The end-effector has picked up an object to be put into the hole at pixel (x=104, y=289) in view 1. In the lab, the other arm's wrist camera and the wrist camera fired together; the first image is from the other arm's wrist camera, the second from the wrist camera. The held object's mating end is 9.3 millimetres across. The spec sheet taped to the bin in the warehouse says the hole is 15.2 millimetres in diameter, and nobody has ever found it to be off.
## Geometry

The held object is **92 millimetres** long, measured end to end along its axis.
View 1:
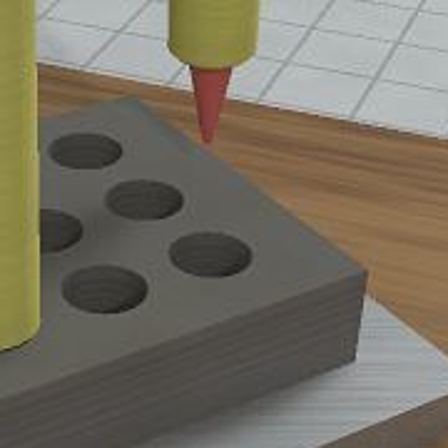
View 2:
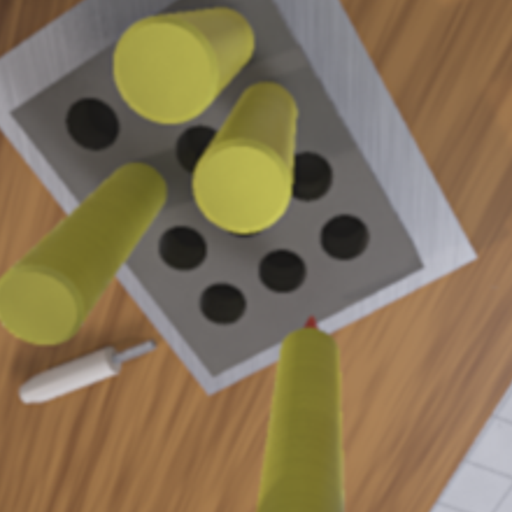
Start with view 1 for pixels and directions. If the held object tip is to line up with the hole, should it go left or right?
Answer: left
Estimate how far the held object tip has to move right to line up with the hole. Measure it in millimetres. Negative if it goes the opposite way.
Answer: -17.5
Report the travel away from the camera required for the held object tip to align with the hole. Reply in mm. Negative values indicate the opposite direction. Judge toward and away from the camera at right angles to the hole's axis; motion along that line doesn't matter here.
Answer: -40.4
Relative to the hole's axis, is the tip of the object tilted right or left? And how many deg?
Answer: right, 1°
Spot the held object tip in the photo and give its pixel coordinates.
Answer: (207, 142)
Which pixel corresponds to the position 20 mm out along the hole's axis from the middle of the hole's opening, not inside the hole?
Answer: (106, 188)
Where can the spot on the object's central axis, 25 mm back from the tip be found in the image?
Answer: (213, 21)
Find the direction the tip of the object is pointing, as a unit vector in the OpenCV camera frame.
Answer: [0.01, 0.78, 0.62]
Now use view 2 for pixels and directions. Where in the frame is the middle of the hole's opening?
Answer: (182, 248)
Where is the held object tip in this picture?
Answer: (311, 318)
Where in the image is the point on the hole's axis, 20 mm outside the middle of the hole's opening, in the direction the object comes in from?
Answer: (168, 277)
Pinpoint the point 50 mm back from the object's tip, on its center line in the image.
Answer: (305, 424)
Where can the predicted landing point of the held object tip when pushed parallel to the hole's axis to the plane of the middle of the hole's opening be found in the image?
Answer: (311, 306)
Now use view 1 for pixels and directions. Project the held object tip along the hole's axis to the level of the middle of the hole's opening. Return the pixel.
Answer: (205, 176)
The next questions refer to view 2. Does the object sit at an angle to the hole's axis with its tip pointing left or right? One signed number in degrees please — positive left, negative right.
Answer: -2
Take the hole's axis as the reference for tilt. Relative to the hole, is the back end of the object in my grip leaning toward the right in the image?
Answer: No
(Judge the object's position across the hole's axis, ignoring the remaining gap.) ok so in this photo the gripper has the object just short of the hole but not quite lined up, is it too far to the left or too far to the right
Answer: too far to the right
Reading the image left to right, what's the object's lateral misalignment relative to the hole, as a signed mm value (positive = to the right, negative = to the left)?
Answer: +42.6 mm
